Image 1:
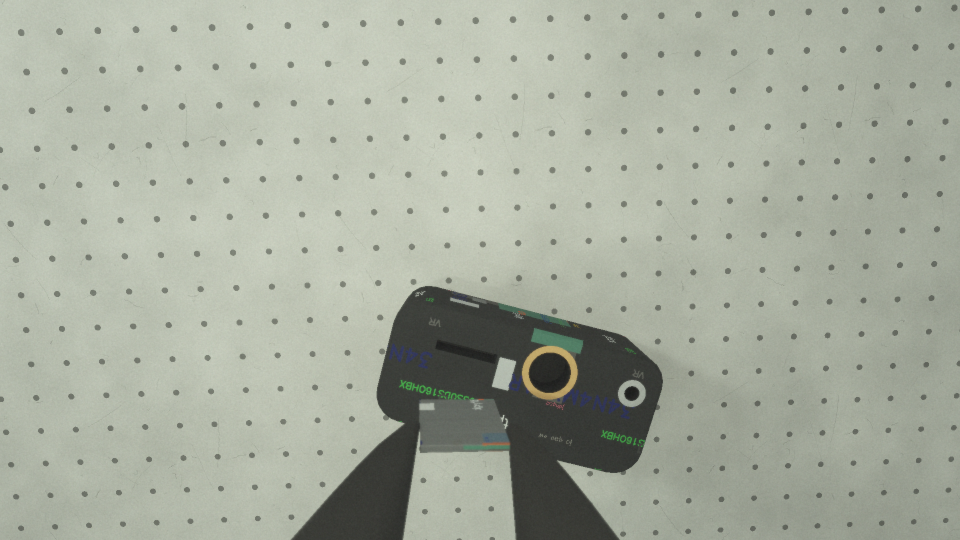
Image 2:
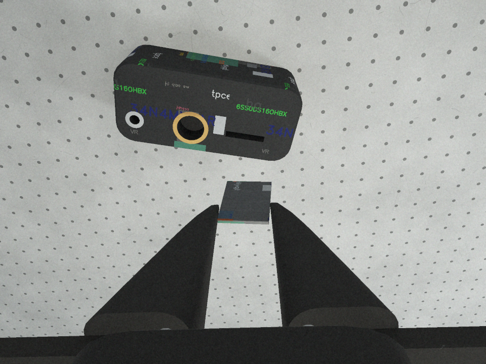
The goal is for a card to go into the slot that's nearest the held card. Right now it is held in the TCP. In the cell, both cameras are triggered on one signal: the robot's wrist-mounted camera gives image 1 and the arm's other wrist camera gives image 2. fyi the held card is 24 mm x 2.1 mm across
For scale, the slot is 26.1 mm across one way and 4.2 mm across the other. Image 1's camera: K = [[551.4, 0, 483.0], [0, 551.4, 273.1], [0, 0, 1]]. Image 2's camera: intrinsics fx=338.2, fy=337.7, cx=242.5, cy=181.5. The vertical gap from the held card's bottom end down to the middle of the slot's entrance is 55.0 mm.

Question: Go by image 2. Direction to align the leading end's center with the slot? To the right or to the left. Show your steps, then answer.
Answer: Leading end at (249, 182), slot at (244, 136)
Gap along the axis ≈ 55.0 mm
Pushed straight in, it lands at (248, 134)
Its miss has a component of 3.6 px to the right
Scale that way ≈ 1.49 px/mm
Offset = 3.6 / 1.49 = 2.4 mm
=> Left
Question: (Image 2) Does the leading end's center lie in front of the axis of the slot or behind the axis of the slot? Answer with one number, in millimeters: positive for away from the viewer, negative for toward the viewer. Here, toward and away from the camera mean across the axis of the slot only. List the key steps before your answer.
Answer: Image 2: leading end at (249, 182), slot at (244, 136)
Image 1: leading end at (456, 402), slot at (466, 351)
Let g be the gap along the axis, d the offset away from image 2's camera, and s the offset to the right in image 2
s ≈ 2.4 mm
In image 2 it looks 24.7 mm out along the axis: 0.47 g + 0.88 d - 0.01 s = 24.7
In image 1 it looks 16.2 mm out along the axis: 0.27 g - 0.96 d - 0.04 s = 16.2
Solving: g = 55.3 mm, d = -1.4 mm
=> -1.4
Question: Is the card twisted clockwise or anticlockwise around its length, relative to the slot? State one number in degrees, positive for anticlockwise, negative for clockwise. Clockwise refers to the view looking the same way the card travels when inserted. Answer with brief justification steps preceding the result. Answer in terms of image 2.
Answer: Across its leading end, its midline runs from (227, 182) to (271, 183)
Matched to the slot, that would run from (227, 178) to (271, 187)
So it's rolled about 13° anticlockwise
=> 13
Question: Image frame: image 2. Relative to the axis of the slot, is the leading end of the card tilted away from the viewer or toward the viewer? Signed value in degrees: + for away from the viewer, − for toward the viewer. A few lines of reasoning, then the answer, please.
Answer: Leading end at (249, 182)
30 mm back along its center line: (243, 219)
If it were straight, that would be at (249, 220)
The difference has a component of 0.7 px toward the viewer
At about 1.59 px/mm, that's 0.7 / 1.59 = 0.4 mm
Its back end leans asin(0.4 / 30) = 1° that way, so its leading end points away from the viewer
=> 1
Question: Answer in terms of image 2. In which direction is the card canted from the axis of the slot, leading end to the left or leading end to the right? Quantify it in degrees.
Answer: 6° right
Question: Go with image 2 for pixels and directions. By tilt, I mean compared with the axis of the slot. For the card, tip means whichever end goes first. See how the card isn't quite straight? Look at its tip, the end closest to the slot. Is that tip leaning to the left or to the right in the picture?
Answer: Right
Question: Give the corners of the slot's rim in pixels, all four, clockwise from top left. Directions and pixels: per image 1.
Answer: (437, 339), (497, 354), (495, 364), (435, 348)
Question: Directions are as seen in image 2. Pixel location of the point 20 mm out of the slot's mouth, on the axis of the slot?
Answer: (244, 151)
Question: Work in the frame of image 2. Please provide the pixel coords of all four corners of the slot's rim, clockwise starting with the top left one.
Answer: (226, 130), (264, 136), (263, 142), (225, 136)
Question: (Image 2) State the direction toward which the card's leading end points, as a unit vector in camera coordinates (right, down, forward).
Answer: [0.11, -0.57, 0.81]
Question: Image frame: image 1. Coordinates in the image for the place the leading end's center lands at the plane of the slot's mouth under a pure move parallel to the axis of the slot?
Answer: (460, 354)
